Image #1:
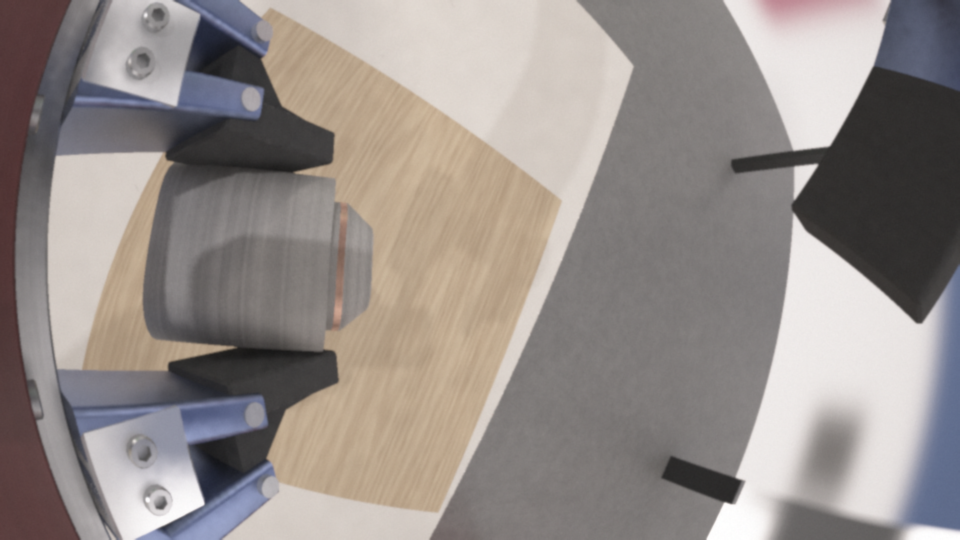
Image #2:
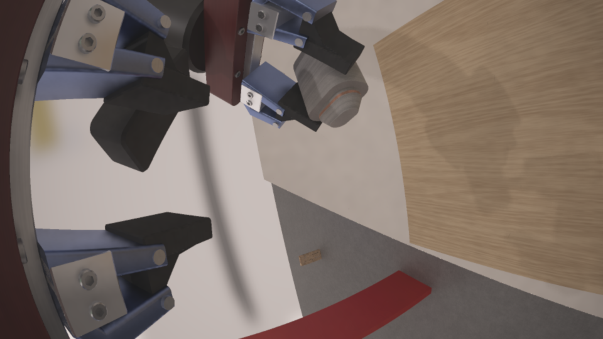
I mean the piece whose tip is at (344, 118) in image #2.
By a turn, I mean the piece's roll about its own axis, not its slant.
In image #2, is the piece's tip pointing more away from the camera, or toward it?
toward
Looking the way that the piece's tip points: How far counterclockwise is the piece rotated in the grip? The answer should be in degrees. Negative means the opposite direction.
+11.2
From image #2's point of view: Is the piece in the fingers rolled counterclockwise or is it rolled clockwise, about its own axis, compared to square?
clockwise
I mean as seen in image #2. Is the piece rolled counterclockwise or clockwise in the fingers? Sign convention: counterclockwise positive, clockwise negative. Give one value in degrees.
-11.2
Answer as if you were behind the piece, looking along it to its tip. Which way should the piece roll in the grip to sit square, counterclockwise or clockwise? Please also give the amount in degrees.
clockwise, 11.2 deg
